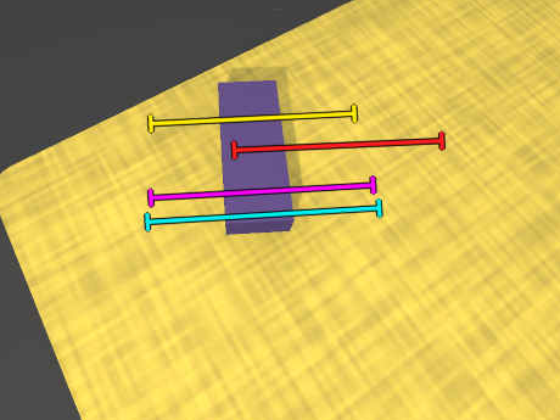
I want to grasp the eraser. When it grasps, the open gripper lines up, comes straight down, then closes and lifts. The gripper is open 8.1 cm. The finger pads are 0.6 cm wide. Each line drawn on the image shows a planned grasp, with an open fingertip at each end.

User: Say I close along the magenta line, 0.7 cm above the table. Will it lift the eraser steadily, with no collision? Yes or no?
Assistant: Yes
